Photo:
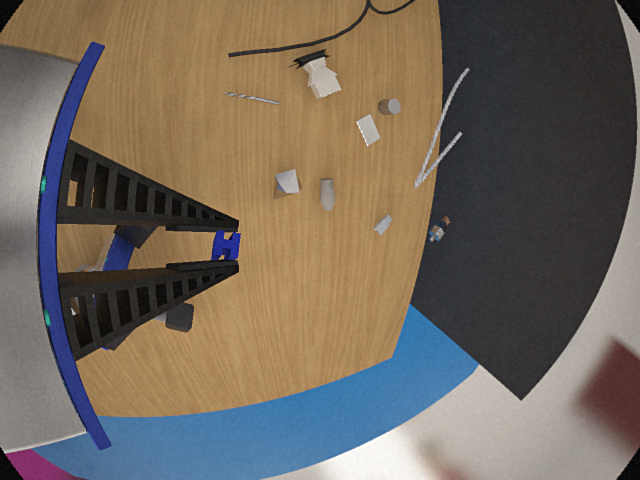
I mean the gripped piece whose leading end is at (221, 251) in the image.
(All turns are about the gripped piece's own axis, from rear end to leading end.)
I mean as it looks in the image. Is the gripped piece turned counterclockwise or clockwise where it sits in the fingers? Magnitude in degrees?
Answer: clockwise, 8.7 degrees

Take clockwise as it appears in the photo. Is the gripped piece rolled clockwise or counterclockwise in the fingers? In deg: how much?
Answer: clockwise, 8.7 degrees

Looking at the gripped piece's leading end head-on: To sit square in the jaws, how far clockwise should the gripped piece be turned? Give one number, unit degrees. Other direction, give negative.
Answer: 8.7
